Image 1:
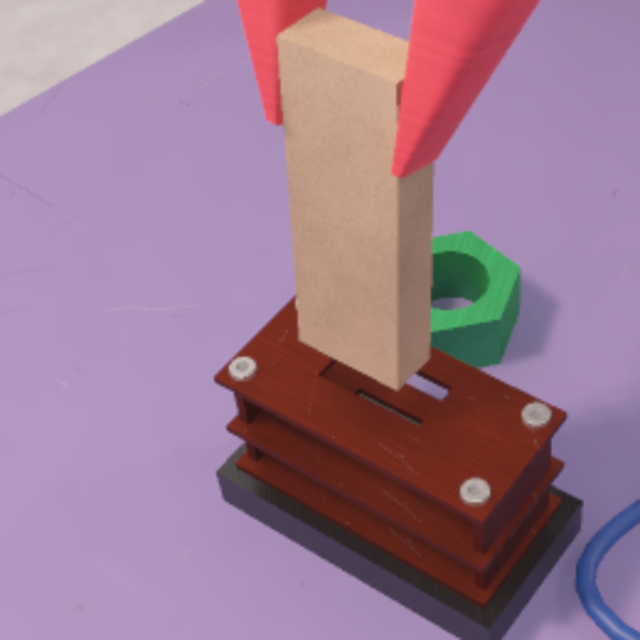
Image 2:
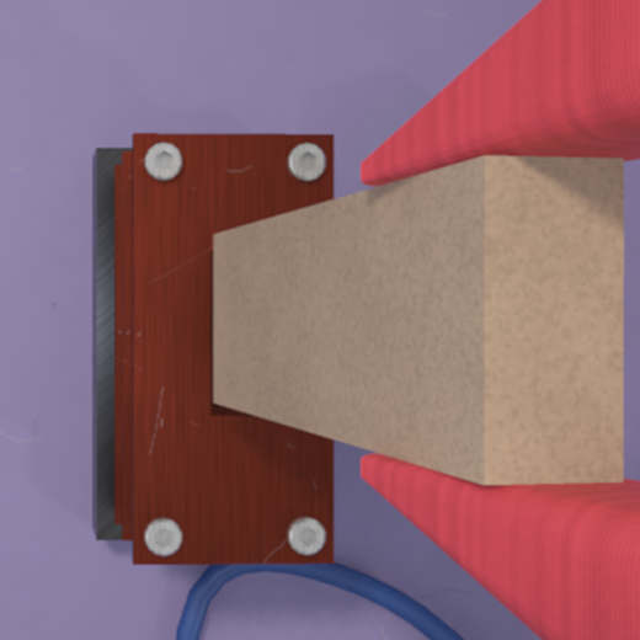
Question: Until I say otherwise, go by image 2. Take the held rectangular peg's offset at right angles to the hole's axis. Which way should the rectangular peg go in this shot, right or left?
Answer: It should go right.

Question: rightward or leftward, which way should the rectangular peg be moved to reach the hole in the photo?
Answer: rightward

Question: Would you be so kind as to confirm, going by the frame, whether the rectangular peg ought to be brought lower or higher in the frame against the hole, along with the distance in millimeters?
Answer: Lower, 3 mm

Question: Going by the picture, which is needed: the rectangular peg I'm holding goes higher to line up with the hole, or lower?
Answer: lower

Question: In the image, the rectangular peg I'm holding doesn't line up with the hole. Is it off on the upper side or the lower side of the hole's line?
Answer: upper

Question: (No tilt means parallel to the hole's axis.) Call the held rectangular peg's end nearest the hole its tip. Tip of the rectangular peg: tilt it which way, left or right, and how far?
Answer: 5° to the right

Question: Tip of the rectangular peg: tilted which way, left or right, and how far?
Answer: 5° to the left

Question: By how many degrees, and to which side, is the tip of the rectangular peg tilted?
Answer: 5° to the left
